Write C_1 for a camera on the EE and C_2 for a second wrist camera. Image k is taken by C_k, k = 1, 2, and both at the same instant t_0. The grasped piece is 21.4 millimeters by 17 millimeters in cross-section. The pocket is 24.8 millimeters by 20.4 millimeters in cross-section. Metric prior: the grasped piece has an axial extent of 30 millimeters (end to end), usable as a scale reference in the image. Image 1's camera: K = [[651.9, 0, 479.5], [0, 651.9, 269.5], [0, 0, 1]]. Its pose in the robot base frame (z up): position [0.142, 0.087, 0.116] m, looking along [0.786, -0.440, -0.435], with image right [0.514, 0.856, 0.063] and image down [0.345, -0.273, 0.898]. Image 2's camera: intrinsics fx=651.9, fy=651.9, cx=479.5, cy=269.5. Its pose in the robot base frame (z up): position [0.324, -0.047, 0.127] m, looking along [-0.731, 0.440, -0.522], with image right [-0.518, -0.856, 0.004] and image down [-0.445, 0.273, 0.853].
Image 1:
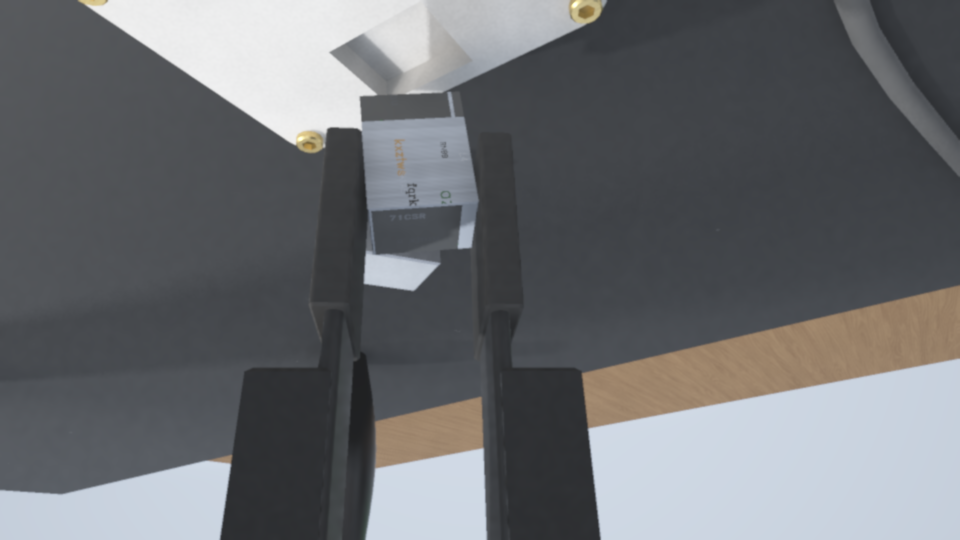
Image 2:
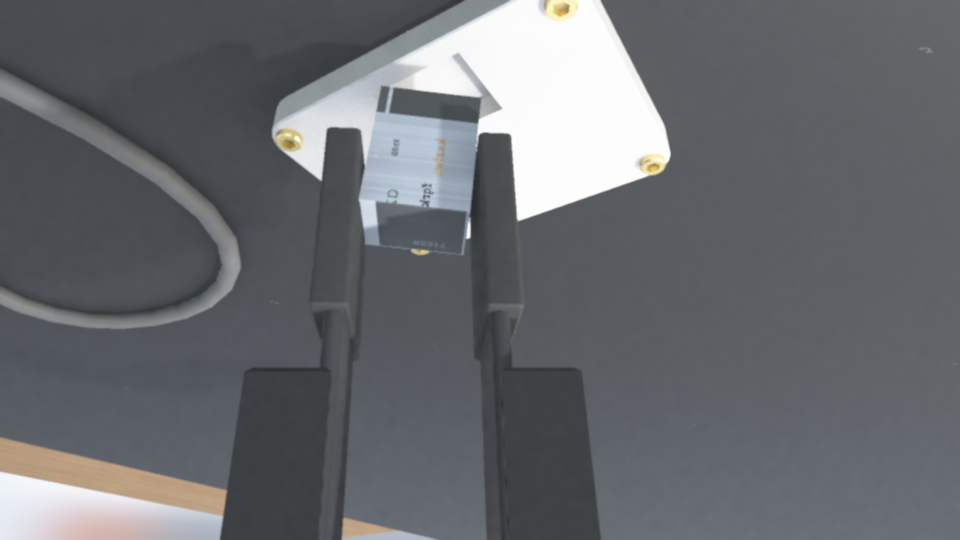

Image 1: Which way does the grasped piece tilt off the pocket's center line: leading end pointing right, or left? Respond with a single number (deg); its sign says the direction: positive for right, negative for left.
-4

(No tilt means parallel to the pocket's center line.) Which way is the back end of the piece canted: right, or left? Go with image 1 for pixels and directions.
It's canted right.

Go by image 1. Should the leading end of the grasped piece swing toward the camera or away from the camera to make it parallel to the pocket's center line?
toward

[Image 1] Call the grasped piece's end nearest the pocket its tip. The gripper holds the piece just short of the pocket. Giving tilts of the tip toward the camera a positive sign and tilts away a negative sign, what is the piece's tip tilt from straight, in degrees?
-4°

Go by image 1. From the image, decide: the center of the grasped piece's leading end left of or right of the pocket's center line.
right

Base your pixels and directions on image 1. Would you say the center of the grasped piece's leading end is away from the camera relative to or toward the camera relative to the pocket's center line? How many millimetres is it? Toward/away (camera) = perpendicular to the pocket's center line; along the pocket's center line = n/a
away, 7.0 mm

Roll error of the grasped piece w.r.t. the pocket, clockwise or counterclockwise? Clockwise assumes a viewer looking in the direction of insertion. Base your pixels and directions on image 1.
clockwise

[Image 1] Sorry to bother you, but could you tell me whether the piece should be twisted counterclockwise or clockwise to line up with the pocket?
Counterclockwise
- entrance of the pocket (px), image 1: (402,56)
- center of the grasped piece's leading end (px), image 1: (410,120)
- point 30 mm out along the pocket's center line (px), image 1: (403,167)
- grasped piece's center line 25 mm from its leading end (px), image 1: (421,211)
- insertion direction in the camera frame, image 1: [-0.06, -0.90, 0.44]
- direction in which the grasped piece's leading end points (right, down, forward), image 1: [-0.14, -0.87, 0.48]
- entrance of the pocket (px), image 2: (438,102)
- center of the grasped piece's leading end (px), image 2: (430,117)
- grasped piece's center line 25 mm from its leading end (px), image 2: (417,210)
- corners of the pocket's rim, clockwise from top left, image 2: (371,95), (458,52), (503,109), (421,144)
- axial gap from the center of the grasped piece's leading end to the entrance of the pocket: 12.2 mm
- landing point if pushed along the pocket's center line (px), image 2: (432,79)
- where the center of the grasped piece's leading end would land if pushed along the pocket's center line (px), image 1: (409,78)

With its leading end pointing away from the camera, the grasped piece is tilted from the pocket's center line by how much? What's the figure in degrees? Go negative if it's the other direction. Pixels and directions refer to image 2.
-4
